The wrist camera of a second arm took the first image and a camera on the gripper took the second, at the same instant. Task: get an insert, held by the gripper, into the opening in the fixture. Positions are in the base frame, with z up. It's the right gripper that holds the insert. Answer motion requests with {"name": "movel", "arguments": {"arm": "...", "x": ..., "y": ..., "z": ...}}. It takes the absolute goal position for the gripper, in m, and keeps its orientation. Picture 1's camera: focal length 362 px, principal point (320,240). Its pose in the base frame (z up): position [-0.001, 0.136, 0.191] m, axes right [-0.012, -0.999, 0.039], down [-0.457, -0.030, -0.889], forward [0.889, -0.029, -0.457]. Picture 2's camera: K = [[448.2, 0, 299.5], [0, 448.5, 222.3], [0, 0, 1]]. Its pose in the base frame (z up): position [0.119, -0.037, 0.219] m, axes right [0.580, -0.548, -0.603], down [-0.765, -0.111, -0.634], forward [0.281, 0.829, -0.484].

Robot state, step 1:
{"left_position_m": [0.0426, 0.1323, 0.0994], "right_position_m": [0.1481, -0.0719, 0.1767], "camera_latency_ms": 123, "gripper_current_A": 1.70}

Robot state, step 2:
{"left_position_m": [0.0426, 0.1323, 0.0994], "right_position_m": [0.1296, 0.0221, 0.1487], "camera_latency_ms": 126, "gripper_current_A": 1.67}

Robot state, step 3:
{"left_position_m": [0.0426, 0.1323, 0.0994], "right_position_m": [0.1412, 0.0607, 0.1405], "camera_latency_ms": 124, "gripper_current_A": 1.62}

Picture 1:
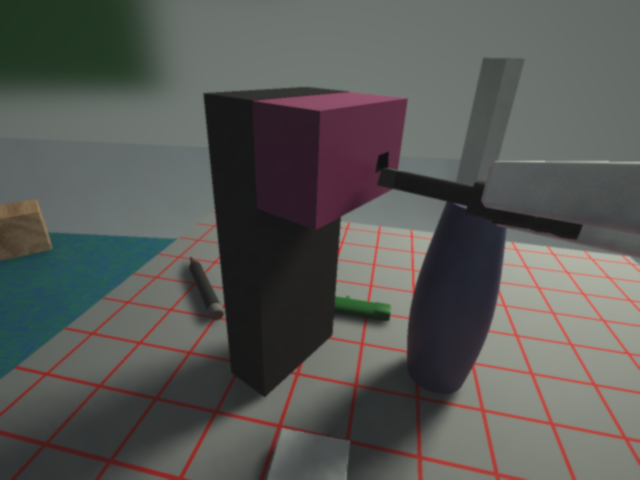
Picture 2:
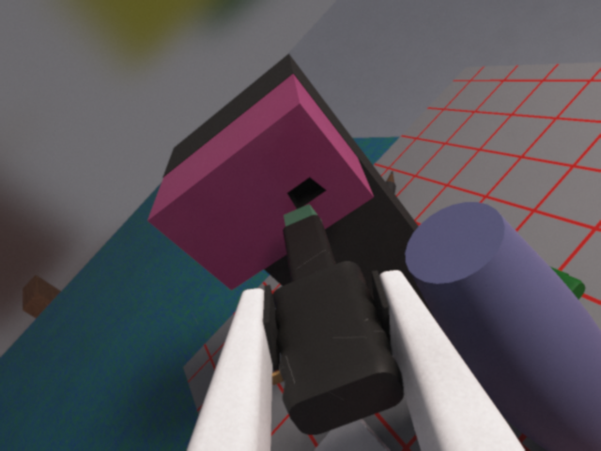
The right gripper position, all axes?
[0.1412, 0.0607, 0.1405]
